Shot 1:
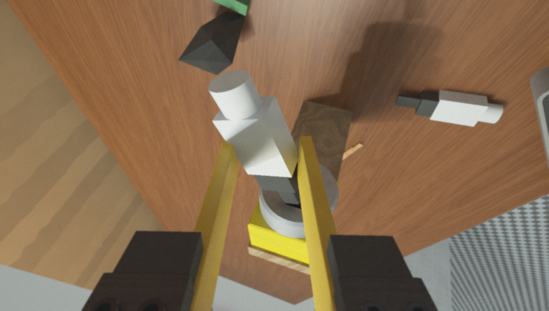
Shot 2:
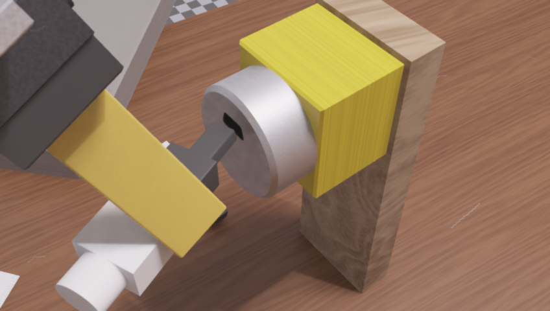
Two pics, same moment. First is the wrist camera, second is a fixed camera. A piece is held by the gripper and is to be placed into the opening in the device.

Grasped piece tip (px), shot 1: [292, 200]
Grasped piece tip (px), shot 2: [224, 129]
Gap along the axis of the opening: 4.6 mm
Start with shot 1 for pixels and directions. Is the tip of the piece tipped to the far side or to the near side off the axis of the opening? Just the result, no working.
Near side
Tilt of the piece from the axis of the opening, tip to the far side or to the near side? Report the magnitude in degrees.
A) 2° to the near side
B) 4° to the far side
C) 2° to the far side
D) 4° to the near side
D
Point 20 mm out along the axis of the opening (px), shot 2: [185, 150]
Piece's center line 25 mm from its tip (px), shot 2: [183, 177]
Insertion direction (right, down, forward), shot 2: [0.78, -0.45, 0.43]
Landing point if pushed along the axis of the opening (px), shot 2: [234, 124]
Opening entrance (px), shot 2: [232, 125]
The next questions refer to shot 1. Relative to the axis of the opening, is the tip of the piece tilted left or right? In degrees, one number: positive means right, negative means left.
22
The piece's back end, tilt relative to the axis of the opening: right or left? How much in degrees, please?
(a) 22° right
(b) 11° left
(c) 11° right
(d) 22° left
d
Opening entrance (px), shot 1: [295, 201]
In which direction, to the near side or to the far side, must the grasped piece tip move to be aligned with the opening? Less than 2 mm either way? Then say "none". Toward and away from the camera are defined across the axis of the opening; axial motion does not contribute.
none
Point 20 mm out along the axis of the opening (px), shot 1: [298, 184]
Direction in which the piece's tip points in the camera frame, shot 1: [0.34, 0.65, 0.68]
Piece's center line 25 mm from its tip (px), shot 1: [277, 172]
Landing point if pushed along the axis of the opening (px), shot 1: [292, 203]
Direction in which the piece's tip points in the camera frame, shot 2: [0.49, -0.65, 0.58]
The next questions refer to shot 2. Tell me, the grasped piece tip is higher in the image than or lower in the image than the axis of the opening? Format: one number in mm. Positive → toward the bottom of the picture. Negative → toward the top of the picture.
-0.1
